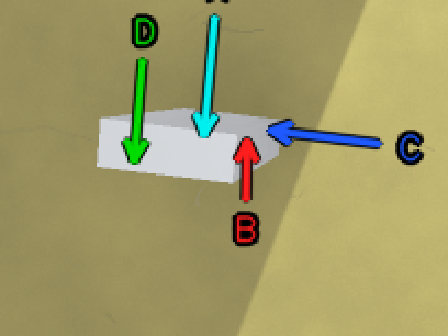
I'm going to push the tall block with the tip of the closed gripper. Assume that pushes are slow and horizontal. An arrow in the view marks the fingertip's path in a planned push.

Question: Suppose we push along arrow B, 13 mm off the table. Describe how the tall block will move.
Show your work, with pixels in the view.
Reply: The push goes from (246, 198) to (247, 141).
In the view, it goes mostly up.
The center of mass is at (204, 139). Projected to the push's height, it's at (223, 133).
The push's line passes right of the center of mass.
Pushing up, right of the center of mass, turns it counterclockwise.
Answer: It slides, and turns counterclockwise by about 30° (seen from above).
